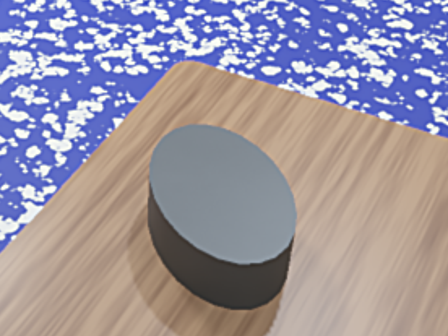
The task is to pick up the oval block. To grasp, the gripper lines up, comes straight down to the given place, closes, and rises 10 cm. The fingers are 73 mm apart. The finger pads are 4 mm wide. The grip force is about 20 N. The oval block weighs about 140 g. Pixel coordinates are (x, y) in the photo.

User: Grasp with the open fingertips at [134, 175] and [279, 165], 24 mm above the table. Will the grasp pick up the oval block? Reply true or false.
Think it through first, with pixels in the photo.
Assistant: Way in: clear.
The fingers overlap it by 7 mm from their tips.
Width at the pads: 59 mm
Once gripped, the pads press on it about 15° from head-on.
Weight: about 140 g
Center of mass: [218, 211], 22 mm horizontally from the middle of where it's gripped
The pads can hold that.
Answer: true
